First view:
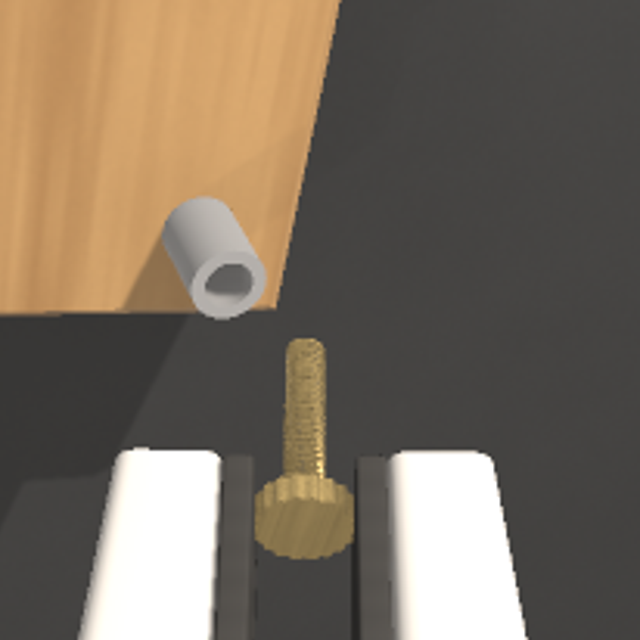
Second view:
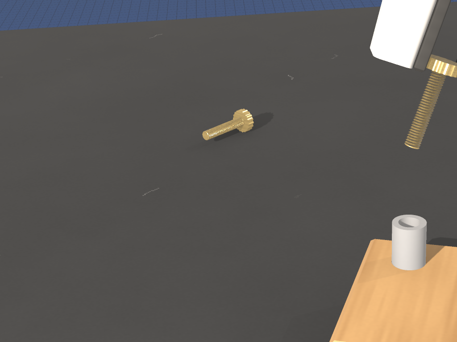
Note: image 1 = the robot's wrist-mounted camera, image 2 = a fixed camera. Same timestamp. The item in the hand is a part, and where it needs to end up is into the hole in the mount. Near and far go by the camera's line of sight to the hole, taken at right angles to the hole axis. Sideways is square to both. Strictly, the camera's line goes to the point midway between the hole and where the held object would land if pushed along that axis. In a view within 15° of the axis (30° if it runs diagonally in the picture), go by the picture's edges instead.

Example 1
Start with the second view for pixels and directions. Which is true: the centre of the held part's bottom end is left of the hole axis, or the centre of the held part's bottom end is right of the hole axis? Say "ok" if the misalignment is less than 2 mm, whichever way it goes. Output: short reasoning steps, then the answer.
Tip at (411,146), hole at (409,222)
Gap along the axis ≈ 19.5 mm
Pushed straight in, it lands at (409,237)
Its miss has a component of 0.9 px right
Scale that way ≈ 5.13 px/mm
Offset = 0.9 / 5.13 = 0.2 mm
Answer: ok
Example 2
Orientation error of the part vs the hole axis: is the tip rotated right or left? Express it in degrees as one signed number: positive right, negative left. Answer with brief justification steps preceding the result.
Tip at (411,146)
10 mm back along its center line: (430,96)
If it were straight, that would be at (412,96)
The difference has a component of 17.9 px right
At about 5.53 px/mm, that's 17.9 / 5.53 = 3.2 mm
Its tail end leans asin(3.2 / 10) = 19° that way, so its tip points left
Answer: -19
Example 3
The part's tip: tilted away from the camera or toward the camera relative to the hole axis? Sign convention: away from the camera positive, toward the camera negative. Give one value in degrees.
-11
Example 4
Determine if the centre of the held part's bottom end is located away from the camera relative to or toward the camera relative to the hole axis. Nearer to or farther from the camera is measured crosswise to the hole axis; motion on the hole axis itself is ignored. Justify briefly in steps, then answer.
The second view: tip at (411,146), hole at (409,222)
The first view: tip at (305,350), hole at (229,285)
Let g be the gap along the axis, d the offset away from the second view's camera, and s the offset to the right in the second view
s ≈ 0.2 mm
In the second view it looks 14.3 mm out along the axis: 0.89 g + 0.46 d = 14.3
In the first view it looks 2.7 mm across the axis (right is positive): -0.43 d - 0.9 s = 2.7
Solving: g = 19.5 mm, d = -6.7 mm
Answer: toward
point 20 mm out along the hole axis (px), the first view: (305,422)
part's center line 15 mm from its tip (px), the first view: (304,505)
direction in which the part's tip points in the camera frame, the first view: [-0.01, -0.80, 0.60]
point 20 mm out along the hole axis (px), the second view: (411,130)
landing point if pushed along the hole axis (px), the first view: (228,219)
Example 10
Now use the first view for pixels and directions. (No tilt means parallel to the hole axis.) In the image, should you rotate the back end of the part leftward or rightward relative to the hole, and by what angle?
Rightward, 22°
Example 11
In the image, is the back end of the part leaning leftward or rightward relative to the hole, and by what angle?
Leftward, 22°
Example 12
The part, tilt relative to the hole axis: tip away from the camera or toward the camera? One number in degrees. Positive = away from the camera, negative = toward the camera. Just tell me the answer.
-1
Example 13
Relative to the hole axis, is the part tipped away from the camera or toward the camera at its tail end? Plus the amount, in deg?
away, 1°
